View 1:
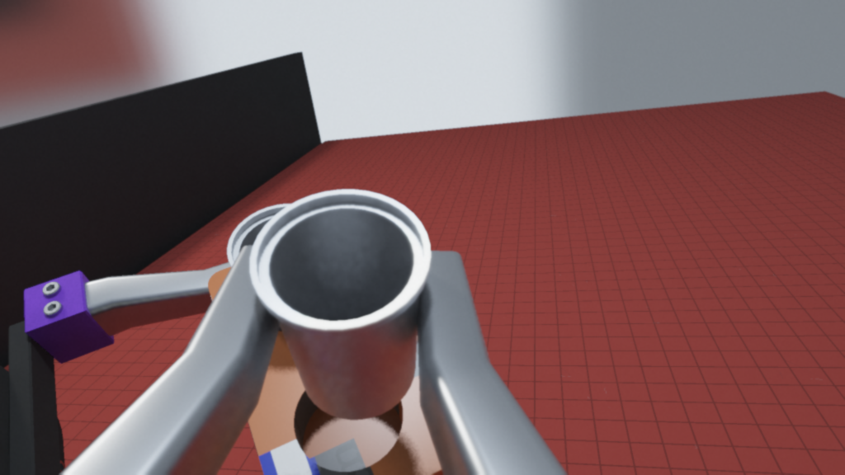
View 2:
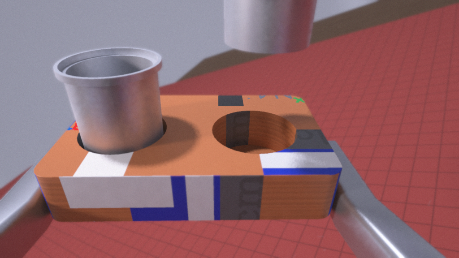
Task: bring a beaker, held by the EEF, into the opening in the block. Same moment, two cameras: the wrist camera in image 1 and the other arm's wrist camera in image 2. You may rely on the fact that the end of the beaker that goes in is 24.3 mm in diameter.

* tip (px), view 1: [358, 364]
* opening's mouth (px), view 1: [348, 415]
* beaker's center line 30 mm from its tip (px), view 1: [345, 280]
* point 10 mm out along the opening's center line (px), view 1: [345, 398]
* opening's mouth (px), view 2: [254, 129]
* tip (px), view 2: [266, 41]
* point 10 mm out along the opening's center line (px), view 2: [256, 101]
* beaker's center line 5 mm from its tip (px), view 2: [267, 23]
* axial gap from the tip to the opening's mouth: 27 mm
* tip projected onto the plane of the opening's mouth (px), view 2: [259, 123]
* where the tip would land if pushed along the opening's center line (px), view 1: [367, 416]
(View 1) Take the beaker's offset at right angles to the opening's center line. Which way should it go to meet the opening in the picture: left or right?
Left
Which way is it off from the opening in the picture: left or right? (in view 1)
Right
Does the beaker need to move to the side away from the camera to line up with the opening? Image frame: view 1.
Yes
